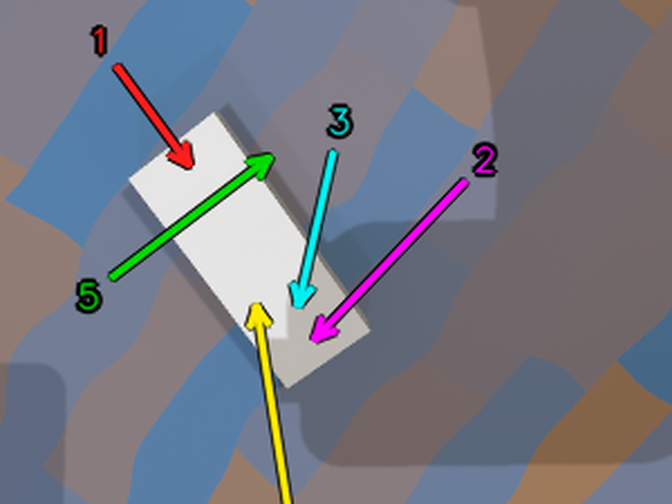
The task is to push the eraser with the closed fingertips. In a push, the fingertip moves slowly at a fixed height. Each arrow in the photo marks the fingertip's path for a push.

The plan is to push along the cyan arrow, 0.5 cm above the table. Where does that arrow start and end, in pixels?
From (333, 153) to (298, 304)

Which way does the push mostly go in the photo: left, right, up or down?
down

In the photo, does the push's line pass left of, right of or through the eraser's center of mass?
Right of it

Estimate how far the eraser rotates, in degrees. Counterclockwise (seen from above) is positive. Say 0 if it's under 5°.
-30
